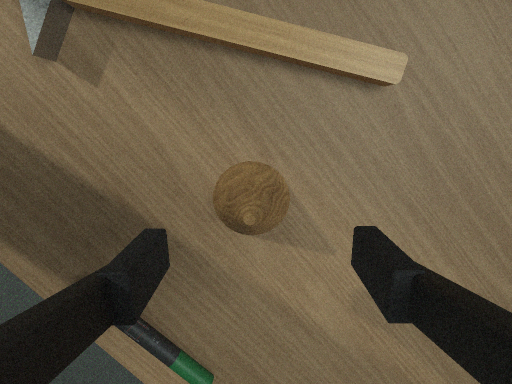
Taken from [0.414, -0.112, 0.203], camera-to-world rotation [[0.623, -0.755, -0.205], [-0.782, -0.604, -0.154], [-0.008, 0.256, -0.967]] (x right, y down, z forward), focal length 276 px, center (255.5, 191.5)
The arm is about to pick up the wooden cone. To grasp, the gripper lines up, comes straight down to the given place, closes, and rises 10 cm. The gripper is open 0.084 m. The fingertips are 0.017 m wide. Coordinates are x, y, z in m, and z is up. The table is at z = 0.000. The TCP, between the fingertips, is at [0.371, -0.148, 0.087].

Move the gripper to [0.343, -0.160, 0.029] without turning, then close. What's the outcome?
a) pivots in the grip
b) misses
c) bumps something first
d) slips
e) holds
b

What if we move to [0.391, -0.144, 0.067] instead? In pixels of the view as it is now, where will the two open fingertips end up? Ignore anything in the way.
[196, 197] and [360, 195]

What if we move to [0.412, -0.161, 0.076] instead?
[246, 191] and [424, 188]

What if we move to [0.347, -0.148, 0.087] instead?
[141, 282] and [318, 281]

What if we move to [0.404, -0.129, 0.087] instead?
[175, 165] and [374, 162]
